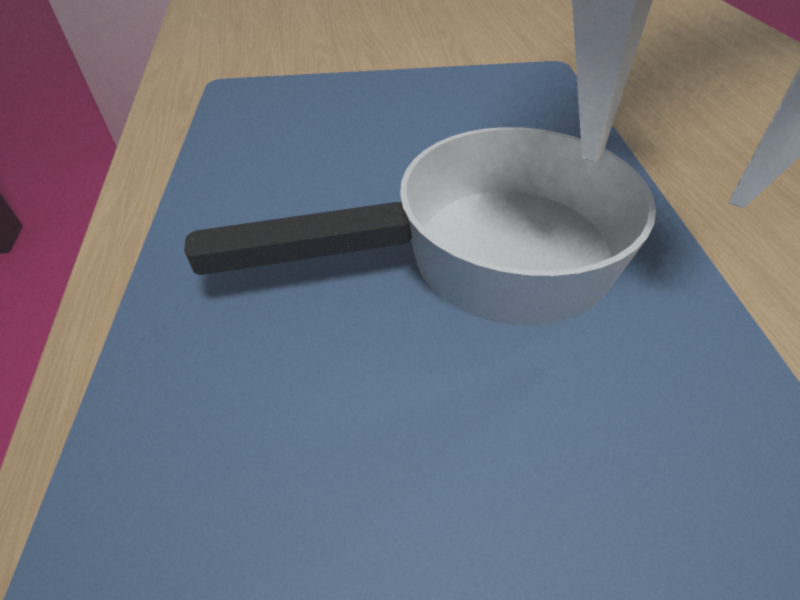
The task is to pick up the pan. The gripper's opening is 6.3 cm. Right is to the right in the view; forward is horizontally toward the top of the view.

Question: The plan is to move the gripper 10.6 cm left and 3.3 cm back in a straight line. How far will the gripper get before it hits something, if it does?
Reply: All the way
